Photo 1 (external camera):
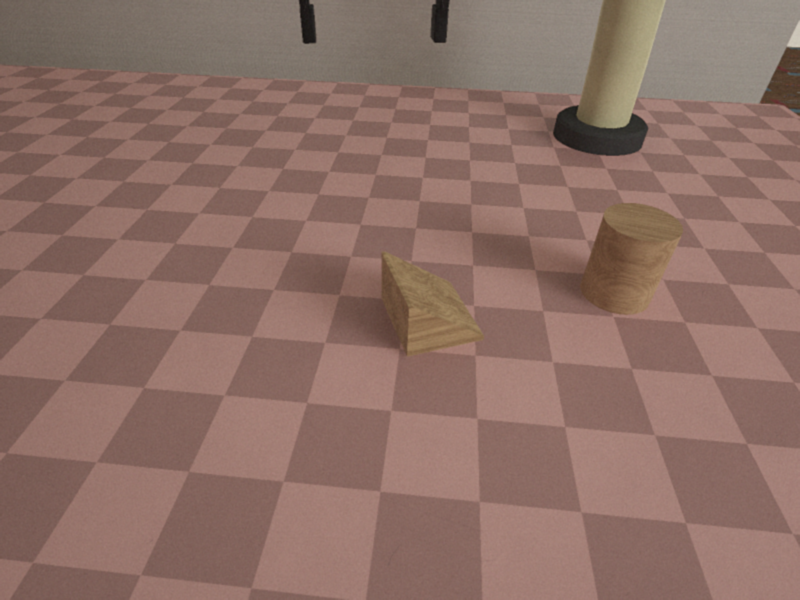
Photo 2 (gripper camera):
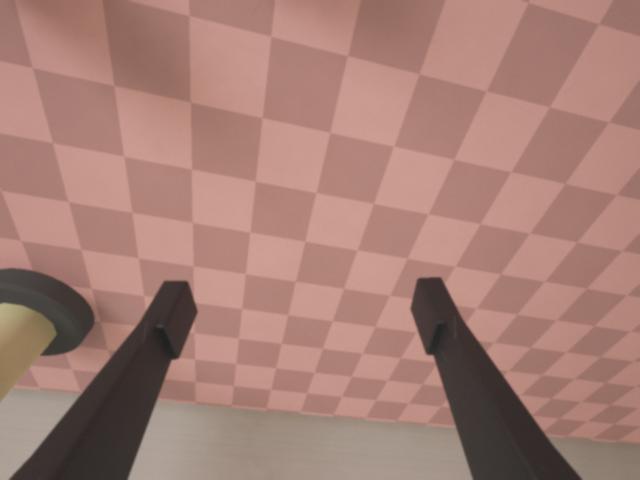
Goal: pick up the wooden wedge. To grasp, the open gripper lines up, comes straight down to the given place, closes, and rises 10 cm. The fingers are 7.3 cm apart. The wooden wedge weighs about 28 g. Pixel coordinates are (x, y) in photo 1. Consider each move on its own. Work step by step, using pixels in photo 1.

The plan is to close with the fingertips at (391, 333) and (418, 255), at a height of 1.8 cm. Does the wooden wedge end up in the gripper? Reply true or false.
Way in: clear.
The fingers overlap it by 1.7 cm from their tips.
They meet a corner or a slope.
That's too steep for friction to hold.
Answer: false

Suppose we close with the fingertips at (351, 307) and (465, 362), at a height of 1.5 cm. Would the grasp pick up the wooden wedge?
Way in: clear.
The fingers overlap it by 2.1 cm from their tips.
They meet a corner or a slope.
That's too steep for friction to hold.
Answer: No
